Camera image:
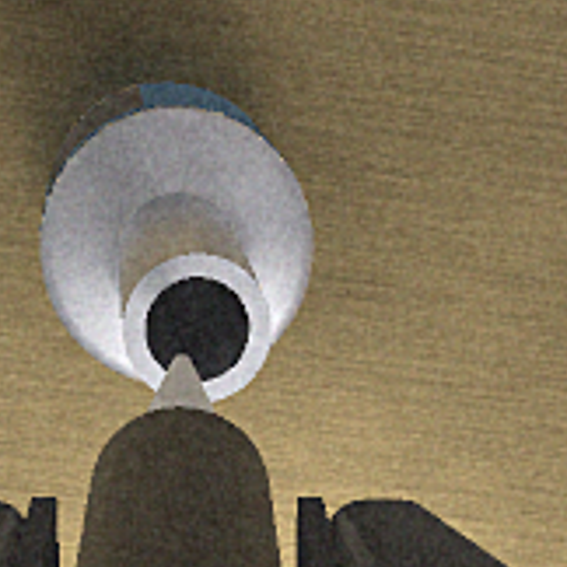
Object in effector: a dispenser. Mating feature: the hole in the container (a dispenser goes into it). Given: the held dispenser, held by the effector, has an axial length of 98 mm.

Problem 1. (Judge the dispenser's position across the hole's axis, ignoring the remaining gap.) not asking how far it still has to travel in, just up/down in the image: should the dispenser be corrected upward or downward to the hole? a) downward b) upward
b
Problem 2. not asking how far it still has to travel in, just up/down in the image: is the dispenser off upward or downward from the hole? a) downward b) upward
a
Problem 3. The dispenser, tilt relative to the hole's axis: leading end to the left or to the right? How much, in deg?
right, 2.8 degrees
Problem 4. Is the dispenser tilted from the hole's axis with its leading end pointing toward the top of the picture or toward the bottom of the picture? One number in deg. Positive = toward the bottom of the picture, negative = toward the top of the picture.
0.1
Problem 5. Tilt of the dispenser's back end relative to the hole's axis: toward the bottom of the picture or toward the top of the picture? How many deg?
up, 0.1 degrees
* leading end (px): (181,364)
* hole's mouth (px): (197,329)
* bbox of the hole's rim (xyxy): [145, 277, 249, 381]
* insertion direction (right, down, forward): [-0.05, -0.39, 0.92]
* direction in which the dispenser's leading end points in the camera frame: [0.00, -0.39, 0.92]
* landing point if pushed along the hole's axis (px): (179,354)
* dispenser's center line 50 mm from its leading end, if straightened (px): (211,512)
